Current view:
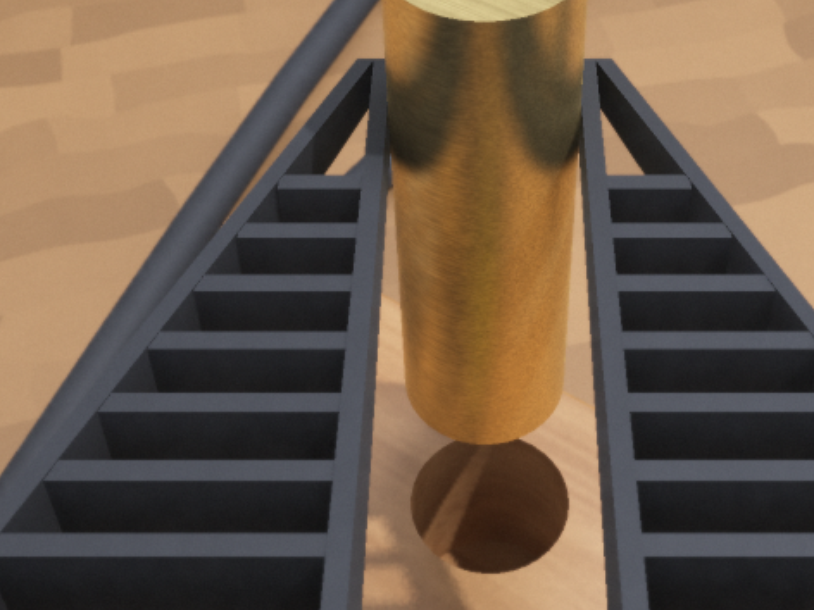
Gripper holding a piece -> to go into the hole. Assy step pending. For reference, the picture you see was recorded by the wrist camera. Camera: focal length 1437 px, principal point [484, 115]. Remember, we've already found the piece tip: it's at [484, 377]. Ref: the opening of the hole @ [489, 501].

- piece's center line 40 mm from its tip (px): [484, 94]
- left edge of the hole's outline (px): [410, 500]
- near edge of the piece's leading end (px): [483, 444]
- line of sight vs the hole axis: 32 degrees
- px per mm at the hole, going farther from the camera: 8.1
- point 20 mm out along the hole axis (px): [490, 392]
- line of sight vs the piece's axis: 37 degrees
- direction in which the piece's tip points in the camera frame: [0.00, 0.73, 0.68]
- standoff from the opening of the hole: 14.4 mm
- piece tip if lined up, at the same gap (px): [490, 424]
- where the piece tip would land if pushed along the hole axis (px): [484, 454]
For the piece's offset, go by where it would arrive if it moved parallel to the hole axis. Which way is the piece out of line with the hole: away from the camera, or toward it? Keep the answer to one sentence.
It is out of line away from the camera.
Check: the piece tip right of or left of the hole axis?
left
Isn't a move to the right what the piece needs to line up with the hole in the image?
Yes
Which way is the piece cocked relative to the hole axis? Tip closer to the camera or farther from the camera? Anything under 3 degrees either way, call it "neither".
neither
